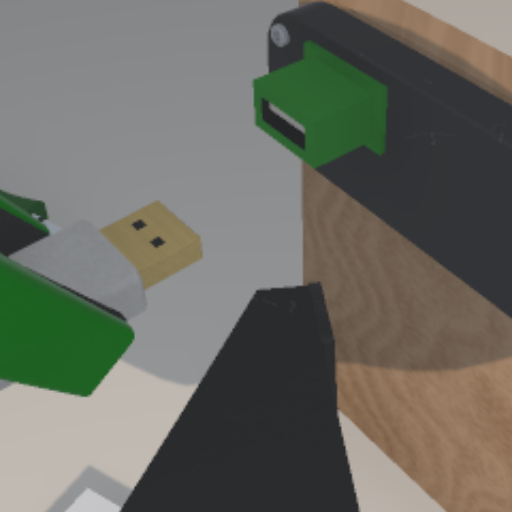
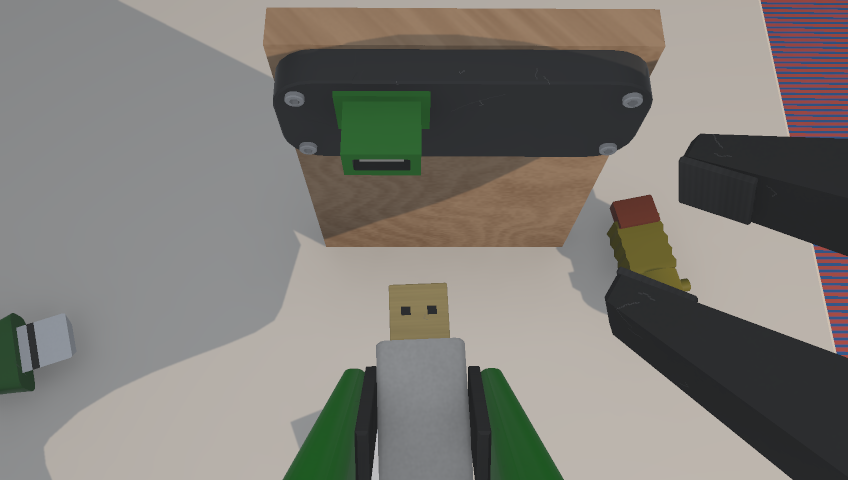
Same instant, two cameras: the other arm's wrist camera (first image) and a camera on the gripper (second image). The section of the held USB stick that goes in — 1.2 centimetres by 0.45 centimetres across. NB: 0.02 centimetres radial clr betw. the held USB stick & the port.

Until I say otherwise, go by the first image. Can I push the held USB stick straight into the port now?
No. Swing the held USB stick's tail end 2° up in the image, pivoting on its tip. Move the held USB stick 8 mm up in the image and 3 mm away from the camera. Then push it straight in.
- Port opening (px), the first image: [282, 123]
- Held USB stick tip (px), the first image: [180, 228]
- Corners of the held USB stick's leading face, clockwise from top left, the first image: [157, 199], [201, 236], [203, 258], [161, 220]
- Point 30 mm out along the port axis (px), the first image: [130, 191]
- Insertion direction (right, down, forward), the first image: [0.82, -0.37, 0.44]
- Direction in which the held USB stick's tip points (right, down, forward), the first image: [0.79, -0.40, 0.46]
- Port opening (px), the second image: [381, 165]
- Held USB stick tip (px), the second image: [417, 286]
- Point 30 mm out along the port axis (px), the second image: [378, 298]
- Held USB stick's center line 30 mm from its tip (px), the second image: [424, 435]
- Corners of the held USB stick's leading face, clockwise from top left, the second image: [388, 284], [447, 282], [446, 288], [389, 290]
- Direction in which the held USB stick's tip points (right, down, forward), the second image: [-0.04, -0.93, 0.36]
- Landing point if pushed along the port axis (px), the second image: [417, 174]
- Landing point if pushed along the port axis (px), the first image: [311, 165]
